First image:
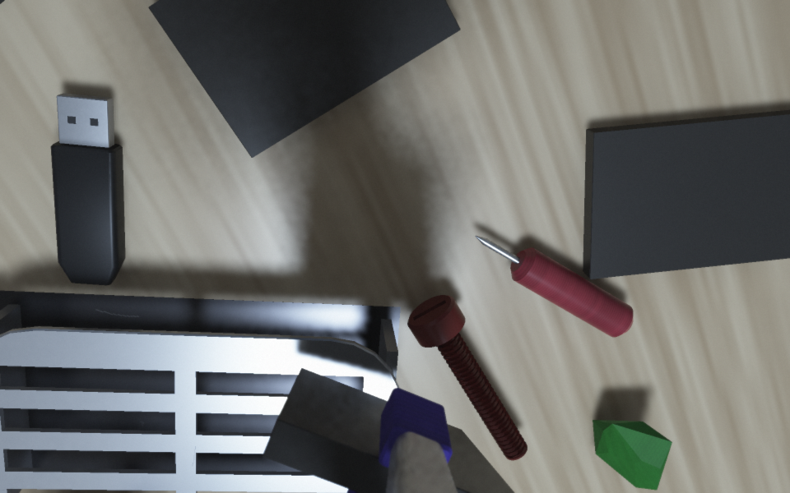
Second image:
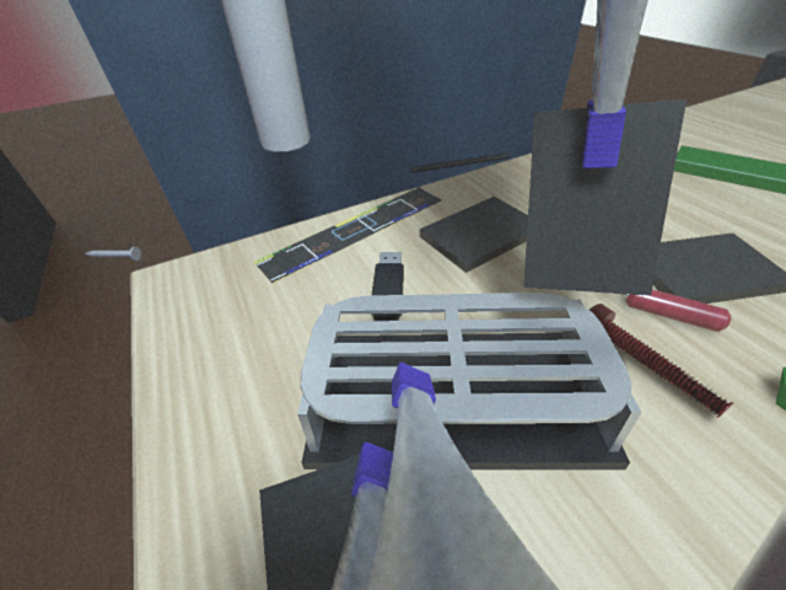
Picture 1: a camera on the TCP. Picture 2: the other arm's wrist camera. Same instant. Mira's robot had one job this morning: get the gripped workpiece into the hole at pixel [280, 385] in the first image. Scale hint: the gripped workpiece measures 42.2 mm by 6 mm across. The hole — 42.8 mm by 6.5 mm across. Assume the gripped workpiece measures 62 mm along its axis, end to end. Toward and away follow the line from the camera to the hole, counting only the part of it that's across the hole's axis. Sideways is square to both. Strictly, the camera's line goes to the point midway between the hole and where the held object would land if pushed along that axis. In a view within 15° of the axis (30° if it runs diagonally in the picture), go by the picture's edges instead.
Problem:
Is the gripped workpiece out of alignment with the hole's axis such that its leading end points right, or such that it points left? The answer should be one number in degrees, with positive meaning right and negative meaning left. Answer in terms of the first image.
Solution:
1

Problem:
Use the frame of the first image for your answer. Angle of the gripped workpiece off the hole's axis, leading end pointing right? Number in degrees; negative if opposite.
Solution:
1

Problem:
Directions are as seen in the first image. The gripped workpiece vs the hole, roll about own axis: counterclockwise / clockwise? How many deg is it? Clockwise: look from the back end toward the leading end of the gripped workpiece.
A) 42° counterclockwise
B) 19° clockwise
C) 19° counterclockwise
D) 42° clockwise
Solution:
B

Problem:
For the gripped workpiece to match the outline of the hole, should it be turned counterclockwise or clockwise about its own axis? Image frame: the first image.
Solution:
Counterclockwise

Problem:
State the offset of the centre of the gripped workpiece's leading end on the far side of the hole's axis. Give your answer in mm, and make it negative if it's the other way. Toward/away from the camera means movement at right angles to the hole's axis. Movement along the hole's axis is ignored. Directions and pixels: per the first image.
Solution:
0.5

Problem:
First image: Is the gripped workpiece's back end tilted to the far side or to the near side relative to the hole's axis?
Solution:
Near side

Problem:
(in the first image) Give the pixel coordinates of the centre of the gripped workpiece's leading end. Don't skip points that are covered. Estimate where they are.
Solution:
(377, 410)

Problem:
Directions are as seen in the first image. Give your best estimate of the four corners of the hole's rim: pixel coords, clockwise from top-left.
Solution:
(195, 371), (364, 376), (362, 399), (195, 394)

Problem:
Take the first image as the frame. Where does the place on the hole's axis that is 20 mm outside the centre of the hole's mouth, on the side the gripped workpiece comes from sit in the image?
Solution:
(273, 426)

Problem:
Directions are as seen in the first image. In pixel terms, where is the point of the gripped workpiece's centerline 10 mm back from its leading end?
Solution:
(380, 418)

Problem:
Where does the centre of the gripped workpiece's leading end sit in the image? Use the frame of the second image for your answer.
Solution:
(583, 289)

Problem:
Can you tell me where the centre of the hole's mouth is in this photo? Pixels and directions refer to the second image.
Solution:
(512, 313)

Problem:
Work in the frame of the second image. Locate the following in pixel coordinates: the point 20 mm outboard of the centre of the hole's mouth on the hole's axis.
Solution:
(521, 272)

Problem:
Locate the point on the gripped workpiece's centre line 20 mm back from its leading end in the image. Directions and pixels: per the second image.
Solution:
(589, 236)

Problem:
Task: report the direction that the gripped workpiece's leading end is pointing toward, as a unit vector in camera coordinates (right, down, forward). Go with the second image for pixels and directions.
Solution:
[0.06, 0.94, 0.35]

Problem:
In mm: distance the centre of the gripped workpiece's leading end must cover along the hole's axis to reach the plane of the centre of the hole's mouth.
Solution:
11.6 mm

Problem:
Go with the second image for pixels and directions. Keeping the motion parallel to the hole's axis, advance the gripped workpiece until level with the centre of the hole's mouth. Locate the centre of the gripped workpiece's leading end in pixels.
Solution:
(575, 312)

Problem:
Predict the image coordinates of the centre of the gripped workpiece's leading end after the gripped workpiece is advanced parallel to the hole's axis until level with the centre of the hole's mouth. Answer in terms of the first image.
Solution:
(374, 387)
